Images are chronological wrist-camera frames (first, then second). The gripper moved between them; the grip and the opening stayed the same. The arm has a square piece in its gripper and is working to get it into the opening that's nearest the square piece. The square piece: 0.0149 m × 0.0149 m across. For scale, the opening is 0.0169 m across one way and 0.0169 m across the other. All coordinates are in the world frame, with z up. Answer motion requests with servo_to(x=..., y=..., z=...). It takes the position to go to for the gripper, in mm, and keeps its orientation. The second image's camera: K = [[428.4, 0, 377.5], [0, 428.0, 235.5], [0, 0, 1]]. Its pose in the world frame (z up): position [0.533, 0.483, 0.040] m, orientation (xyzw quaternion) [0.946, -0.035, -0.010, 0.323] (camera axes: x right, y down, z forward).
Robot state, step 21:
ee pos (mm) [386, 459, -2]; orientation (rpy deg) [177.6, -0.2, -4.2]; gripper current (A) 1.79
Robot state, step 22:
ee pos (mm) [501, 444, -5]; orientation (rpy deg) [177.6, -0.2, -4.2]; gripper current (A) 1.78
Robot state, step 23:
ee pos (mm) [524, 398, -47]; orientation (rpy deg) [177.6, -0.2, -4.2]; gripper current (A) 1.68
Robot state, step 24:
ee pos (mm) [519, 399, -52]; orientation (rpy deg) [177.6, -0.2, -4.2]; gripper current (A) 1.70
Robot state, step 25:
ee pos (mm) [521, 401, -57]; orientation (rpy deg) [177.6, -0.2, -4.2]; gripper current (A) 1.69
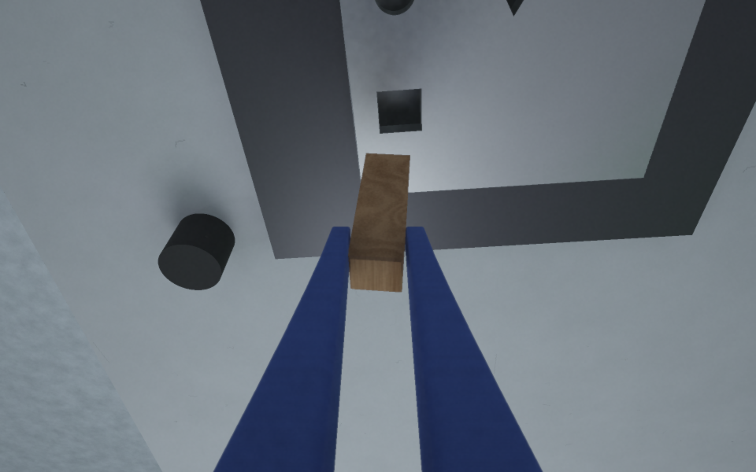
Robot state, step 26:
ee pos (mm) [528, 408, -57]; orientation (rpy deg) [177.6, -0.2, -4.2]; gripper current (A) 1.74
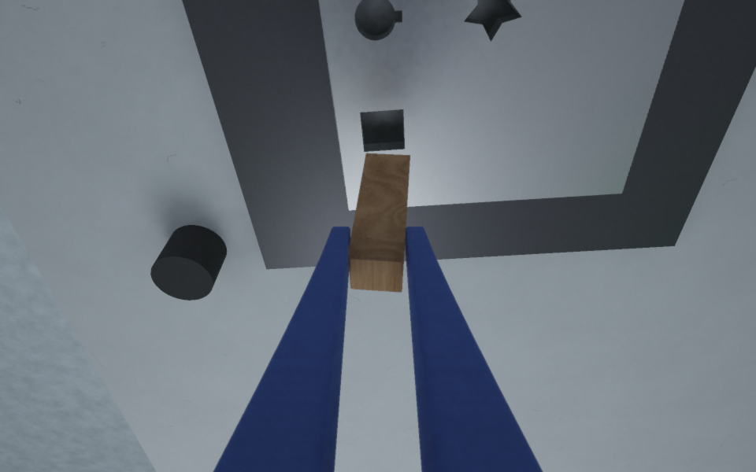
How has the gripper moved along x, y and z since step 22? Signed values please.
[27, -36, -52]

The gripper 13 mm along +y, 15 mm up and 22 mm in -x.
servo_to(x=506, y=421, z=-42)

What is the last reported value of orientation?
[177.6, -0.2, -4.2]
